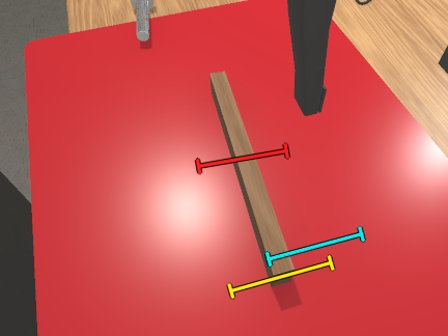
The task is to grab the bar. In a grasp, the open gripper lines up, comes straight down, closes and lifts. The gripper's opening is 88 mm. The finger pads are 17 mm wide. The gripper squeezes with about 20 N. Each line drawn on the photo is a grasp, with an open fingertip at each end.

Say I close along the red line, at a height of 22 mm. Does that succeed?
Yes.
